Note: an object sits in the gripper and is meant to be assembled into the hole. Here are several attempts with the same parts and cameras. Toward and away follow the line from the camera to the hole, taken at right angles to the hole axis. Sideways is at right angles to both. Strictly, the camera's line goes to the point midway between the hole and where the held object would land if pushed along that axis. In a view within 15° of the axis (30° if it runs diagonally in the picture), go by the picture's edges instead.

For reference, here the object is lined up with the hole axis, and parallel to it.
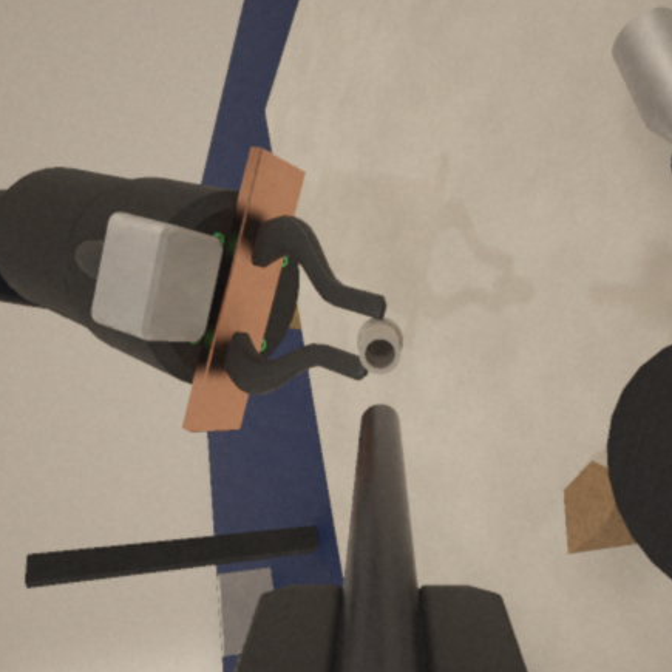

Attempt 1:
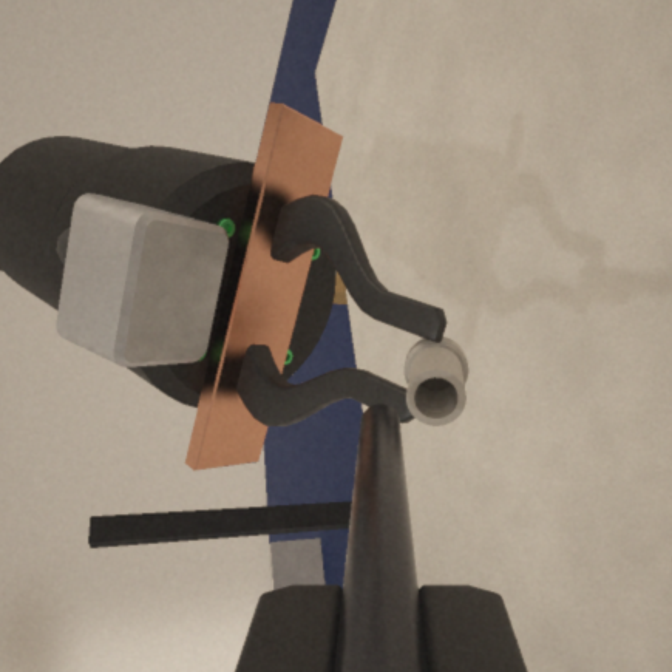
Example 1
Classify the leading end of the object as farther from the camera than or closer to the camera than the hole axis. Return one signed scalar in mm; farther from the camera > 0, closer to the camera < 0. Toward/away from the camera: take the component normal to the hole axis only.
1.5
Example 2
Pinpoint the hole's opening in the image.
(436, 398)
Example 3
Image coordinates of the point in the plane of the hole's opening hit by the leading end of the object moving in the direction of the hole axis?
(386, 399)

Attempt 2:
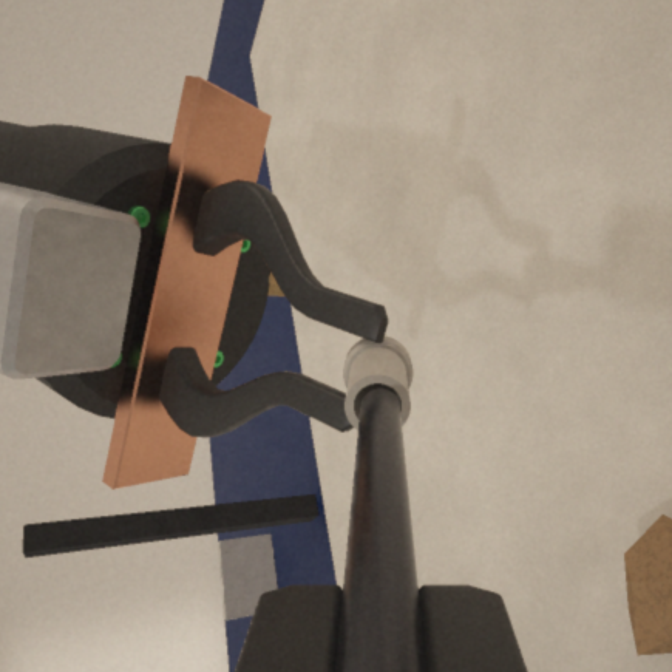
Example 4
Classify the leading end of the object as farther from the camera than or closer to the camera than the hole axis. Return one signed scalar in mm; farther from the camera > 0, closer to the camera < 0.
-0.2
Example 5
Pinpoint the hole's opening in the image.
(377, 406)
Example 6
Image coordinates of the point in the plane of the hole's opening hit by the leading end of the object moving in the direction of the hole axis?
(380, 405)

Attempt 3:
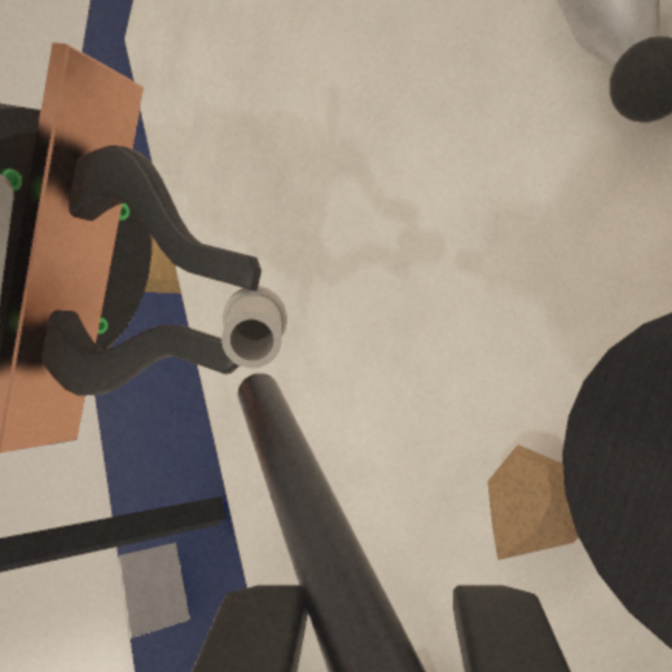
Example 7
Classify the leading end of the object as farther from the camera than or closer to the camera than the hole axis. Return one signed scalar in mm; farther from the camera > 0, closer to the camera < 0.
3.6
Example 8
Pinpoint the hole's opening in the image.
(252, 340)
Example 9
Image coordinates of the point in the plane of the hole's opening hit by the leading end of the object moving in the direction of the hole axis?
(261, 358)

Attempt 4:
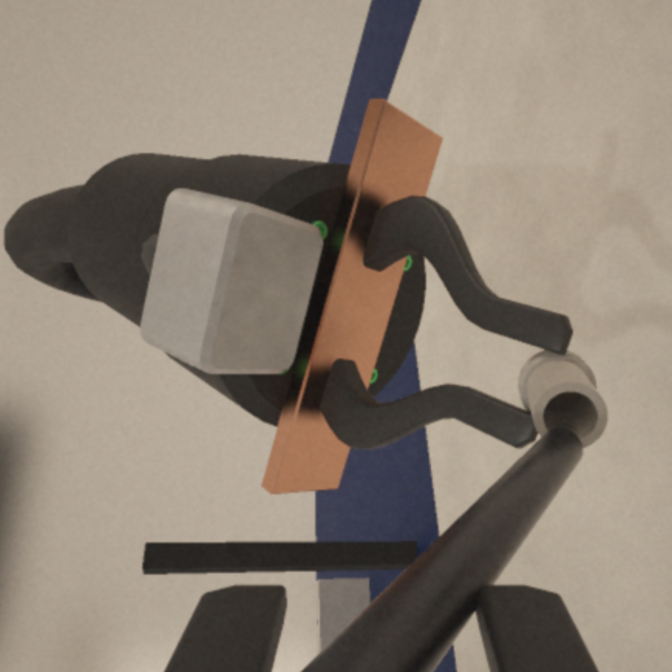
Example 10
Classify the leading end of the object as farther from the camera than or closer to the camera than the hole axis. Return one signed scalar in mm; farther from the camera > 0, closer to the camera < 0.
4.2
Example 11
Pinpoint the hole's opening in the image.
(570, 416)
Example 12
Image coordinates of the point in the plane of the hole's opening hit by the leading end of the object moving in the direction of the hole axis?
(560, 445)

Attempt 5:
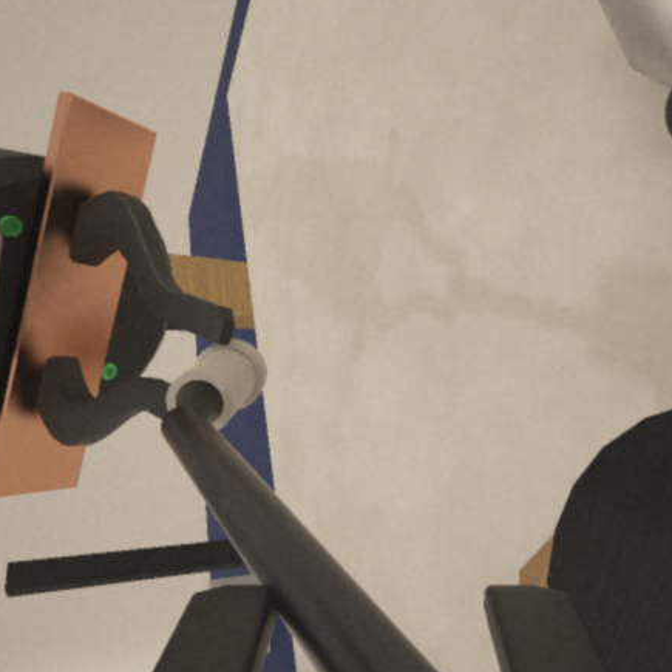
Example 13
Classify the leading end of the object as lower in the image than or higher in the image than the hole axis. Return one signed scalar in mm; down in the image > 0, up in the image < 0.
1.4
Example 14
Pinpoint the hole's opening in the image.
(199, 403)
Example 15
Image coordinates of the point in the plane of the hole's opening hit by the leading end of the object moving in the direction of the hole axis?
(198, 410)

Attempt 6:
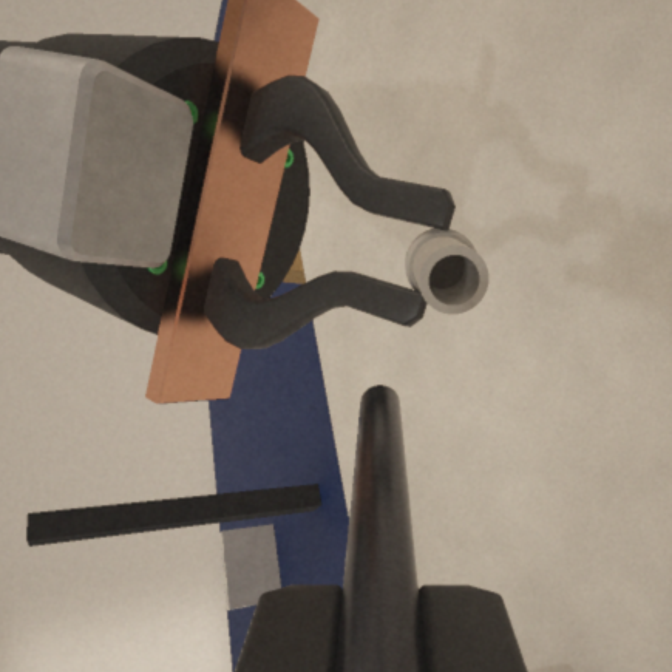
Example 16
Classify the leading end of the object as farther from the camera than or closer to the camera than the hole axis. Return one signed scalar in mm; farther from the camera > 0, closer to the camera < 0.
17.2
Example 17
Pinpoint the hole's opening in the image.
(454, 280)
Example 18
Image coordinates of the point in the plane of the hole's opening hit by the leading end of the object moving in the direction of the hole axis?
(380, 397)

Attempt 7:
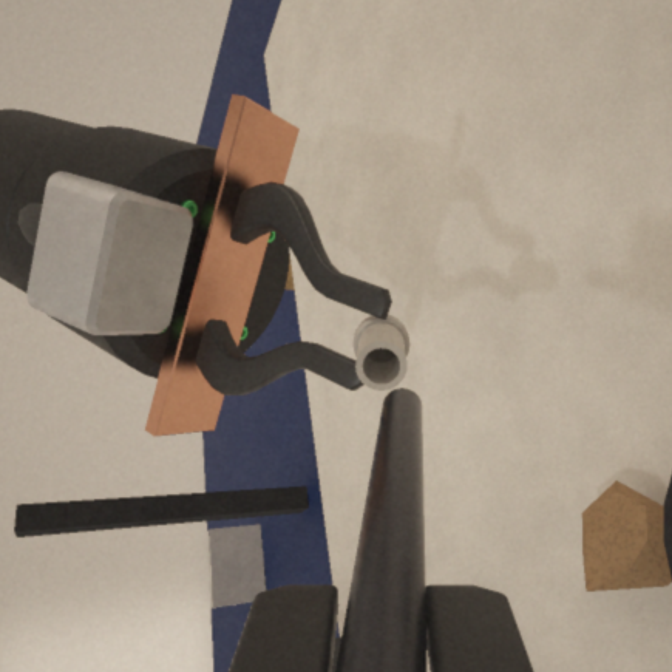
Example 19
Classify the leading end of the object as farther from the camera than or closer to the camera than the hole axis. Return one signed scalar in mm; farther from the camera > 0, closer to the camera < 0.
-1.4
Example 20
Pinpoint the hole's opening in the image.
(381, 366)
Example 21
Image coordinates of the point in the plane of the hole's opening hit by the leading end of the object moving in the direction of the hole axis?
(397, 359)
